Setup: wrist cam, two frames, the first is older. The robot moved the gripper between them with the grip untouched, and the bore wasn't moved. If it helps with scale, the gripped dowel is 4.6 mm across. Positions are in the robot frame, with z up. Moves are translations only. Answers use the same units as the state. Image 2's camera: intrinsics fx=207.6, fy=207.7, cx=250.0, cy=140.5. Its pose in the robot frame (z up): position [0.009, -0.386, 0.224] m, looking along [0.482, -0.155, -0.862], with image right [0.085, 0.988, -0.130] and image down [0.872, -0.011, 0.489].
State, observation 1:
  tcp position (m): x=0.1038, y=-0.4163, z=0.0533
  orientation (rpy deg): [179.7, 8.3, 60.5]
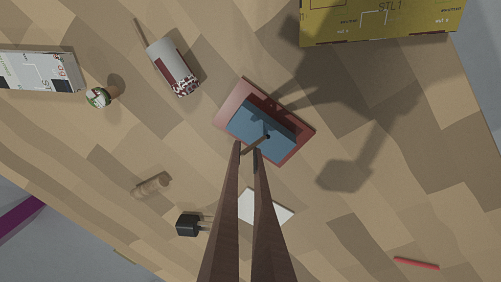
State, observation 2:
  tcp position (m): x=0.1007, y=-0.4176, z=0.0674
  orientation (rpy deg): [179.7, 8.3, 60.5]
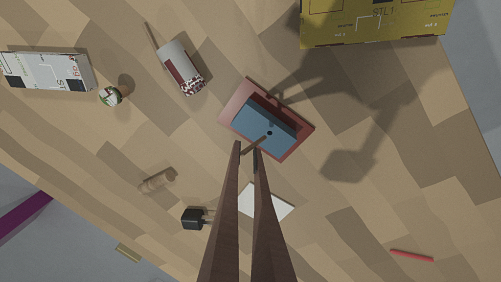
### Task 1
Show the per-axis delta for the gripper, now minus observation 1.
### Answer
x=-0.0031, y=-0.0013, z=0.0141
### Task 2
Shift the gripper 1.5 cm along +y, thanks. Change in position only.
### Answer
x=0.0000, y=0.0150, z=0.0000
